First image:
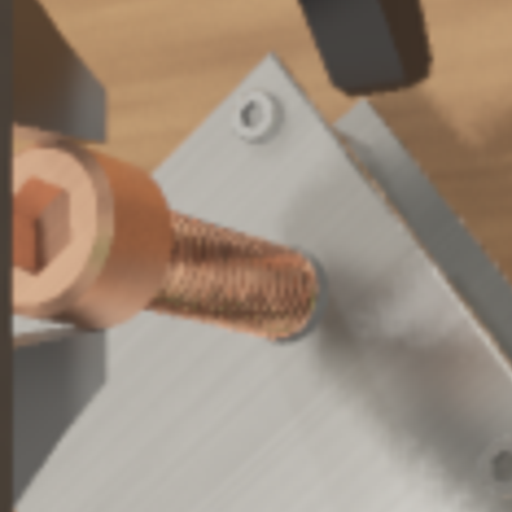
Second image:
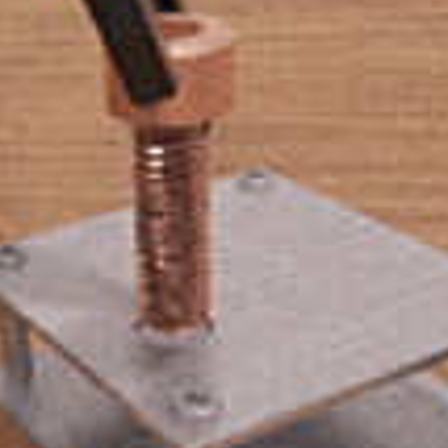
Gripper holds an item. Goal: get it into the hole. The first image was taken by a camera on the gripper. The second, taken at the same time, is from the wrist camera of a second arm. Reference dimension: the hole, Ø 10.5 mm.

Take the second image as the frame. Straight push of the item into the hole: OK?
Yes. It's lined up and straight, so guide it straight in.
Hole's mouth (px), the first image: (285, 295)
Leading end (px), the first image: (279, 292)
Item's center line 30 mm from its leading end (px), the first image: (104, 245)
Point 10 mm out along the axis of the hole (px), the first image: (234, 281)
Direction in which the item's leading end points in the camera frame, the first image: [0.55, 0.17, 0.82]
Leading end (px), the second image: (174, 317)
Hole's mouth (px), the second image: (174, 325)
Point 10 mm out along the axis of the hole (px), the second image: (172, 260)
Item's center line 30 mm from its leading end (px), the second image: (169, 106)
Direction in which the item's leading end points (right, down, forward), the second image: [0.11, 0.89, 0.44]
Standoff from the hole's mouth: 1.3 mm
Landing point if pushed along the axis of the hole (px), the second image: (174, 326)
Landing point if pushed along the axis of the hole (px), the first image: (285, 294)
